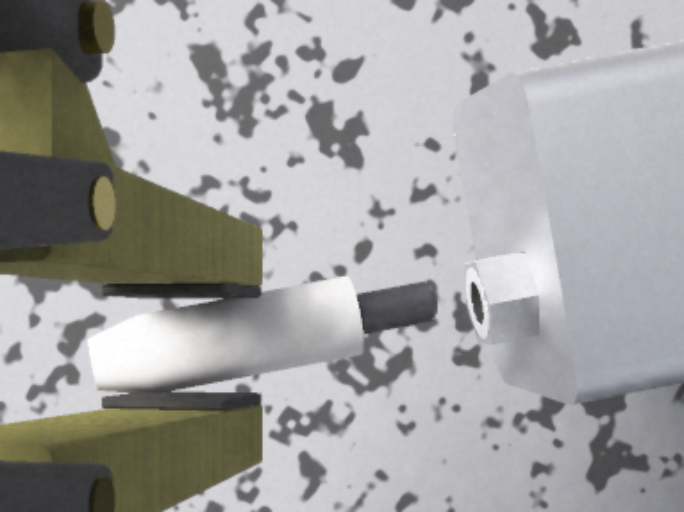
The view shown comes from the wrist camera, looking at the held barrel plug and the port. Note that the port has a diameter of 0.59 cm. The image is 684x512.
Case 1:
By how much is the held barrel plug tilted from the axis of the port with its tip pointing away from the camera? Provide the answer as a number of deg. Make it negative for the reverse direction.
2

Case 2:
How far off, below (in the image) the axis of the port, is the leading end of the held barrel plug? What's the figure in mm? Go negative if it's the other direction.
-1.5

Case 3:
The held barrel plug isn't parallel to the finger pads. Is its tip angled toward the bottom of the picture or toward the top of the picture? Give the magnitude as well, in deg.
Up, 11 deg
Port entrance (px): (477, 303)
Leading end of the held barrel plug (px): (433, 300)
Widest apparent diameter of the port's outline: 44 px
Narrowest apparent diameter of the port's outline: 11 px
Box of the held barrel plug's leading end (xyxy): [429, 286, 437, 314]
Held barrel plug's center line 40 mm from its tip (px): (139, 356)
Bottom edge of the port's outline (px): (481, 324)
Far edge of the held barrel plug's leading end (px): (430, 301)
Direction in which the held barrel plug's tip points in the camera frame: [0.98, -0.19, 0.05]
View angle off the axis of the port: 76 deg
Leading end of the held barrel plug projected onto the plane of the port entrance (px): (478, 291)
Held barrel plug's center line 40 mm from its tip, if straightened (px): (139, 357)
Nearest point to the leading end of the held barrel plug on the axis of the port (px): (432, 311)
